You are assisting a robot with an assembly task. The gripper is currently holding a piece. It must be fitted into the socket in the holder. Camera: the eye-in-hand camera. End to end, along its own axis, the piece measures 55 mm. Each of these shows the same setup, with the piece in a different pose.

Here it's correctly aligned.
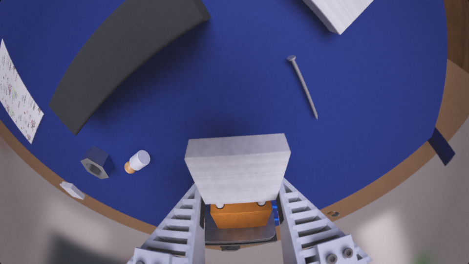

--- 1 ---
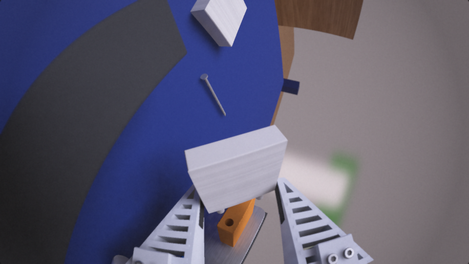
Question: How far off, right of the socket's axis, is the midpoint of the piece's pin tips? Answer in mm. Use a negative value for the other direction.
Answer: 1.3
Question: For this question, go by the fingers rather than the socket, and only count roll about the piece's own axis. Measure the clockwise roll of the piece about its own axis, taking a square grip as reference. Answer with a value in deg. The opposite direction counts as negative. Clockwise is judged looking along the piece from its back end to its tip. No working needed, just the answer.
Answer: -18
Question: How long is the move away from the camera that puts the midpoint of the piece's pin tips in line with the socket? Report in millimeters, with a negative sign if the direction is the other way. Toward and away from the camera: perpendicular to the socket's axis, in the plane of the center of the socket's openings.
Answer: 3.4
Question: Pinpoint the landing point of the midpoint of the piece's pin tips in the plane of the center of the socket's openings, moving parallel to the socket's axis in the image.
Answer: (239, 211)

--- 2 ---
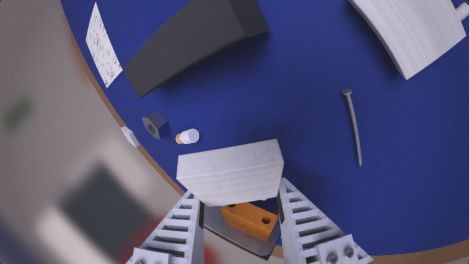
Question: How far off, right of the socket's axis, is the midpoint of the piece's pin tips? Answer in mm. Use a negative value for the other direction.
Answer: -3.0
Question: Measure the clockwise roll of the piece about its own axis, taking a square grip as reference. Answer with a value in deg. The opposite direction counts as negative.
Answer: -3
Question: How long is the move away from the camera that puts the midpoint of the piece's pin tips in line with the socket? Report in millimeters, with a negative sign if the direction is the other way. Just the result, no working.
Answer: -5.6
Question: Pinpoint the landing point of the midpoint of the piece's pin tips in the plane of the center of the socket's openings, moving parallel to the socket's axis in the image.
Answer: (243, 204)

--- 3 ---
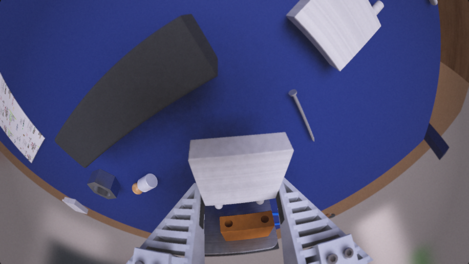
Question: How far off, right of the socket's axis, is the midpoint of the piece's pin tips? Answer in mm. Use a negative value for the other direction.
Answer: -4.7
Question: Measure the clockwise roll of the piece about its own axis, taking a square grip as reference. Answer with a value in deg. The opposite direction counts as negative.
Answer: -4
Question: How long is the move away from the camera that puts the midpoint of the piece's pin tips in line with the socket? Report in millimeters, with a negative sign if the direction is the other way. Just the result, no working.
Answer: -6.3
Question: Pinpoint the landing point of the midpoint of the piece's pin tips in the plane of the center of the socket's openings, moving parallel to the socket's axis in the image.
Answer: (240, 214)

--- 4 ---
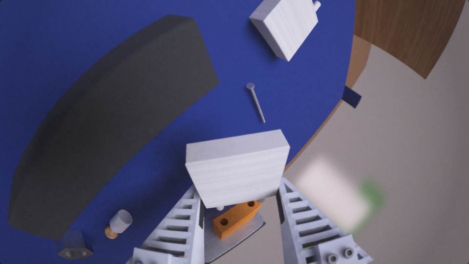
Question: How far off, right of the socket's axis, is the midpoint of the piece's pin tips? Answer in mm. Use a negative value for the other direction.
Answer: -0.6
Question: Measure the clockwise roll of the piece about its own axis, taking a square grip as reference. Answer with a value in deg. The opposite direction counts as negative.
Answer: -8
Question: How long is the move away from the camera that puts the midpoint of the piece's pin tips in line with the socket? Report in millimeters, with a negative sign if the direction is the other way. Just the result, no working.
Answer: 2.1
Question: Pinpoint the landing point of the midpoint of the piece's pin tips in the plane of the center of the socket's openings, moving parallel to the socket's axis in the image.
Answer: (236, 214)
